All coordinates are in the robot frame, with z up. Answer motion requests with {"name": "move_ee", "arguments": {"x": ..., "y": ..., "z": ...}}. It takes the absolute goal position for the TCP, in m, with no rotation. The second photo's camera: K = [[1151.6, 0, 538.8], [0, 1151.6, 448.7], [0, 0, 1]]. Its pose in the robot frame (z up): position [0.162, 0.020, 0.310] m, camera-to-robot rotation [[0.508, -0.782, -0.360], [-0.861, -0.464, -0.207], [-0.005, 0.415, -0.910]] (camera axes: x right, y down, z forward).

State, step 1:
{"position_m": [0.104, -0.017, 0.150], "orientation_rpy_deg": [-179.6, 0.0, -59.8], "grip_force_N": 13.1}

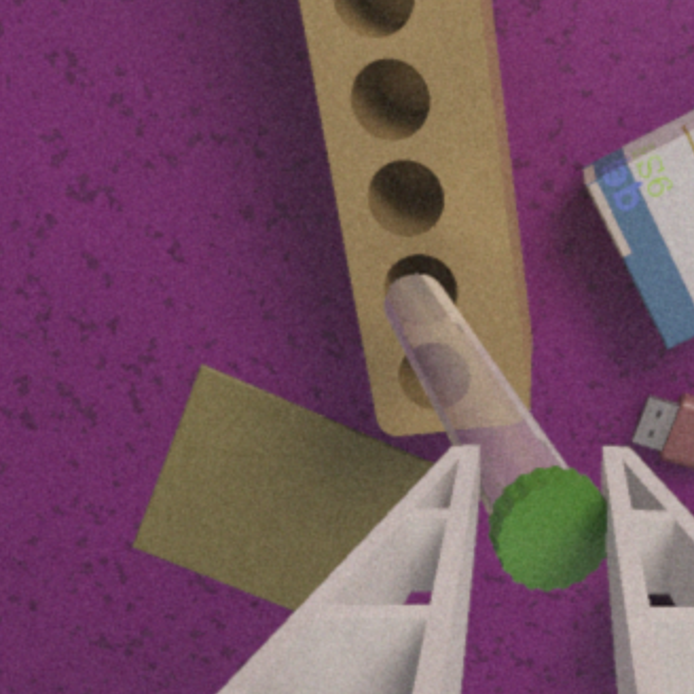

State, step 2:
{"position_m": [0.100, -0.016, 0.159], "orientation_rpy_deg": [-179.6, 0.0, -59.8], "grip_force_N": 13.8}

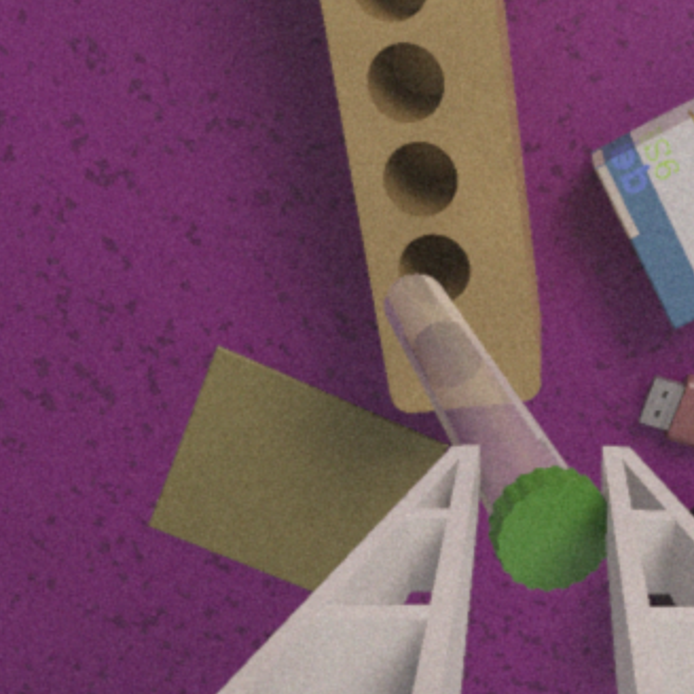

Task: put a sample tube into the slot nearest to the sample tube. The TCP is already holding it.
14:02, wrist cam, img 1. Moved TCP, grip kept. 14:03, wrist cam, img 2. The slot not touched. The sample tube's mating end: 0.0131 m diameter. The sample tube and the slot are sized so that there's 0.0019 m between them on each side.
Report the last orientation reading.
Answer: [-179.6, 0.0, -59.8]
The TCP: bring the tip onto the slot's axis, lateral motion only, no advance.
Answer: {"name": "move_ee", "arguments": {"x": 0.100, "y": -0.018, "z": 0.159}}
